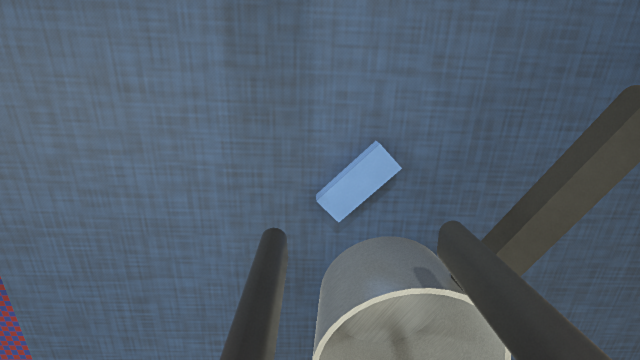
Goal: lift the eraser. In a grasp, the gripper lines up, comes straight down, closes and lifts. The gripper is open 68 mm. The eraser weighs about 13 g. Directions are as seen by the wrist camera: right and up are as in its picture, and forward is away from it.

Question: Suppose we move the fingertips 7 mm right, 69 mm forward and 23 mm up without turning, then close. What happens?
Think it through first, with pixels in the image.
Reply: Open fingertips: (308, 190) and (405, 186)
Their height above the table: 7 mm
Way in: clear.
The fingers overlap it by 5 mm from their tips.
Width at the pads: 46 mm
Once gripped, the pads press on it about 5° from head-on.
Weight: about 13 g
Center of mass: (357, 182), 6 mm horizontally from the middle of where it's gripped
The pads can hold that.
Answer: It's held firmly, and lifts cleanly.

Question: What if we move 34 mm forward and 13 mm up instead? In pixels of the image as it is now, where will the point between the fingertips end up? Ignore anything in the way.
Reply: (353, 208)

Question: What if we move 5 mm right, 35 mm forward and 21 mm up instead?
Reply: (361, 193)

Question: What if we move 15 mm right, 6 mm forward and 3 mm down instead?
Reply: (392, 247)

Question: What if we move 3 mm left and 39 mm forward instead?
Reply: (347, 229)

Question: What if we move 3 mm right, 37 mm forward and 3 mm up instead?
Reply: (358, 225)

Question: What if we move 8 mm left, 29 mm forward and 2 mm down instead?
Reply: (340, 235)

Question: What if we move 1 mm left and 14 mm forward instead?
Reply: (355, 238)
